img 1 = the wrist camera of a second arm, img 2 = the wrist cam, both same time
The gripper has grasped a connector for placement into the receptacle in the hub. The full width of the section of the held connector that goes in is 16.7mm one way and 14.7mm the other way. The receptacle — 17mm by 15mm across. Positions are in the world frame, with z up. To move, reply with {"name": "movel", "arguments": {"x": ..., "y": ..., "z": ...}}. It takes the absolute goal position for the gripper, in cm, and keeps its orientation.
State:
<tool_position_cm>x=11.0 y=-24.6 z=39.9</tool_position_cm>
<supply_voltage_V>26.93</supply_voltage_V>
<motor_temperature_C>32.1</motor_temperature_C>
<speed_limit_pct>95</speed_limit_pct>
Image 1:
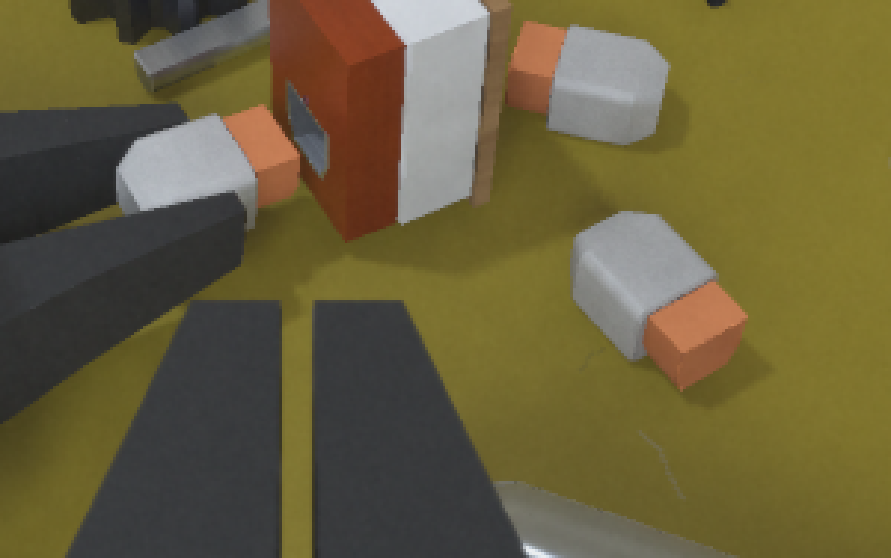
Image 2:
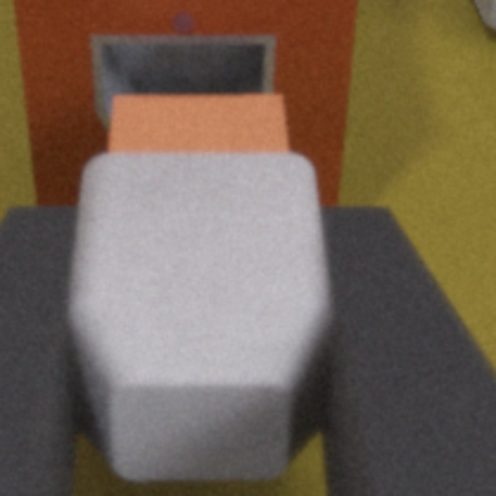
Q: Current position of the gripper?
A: x=11.0 y=-24.6 z=39.9
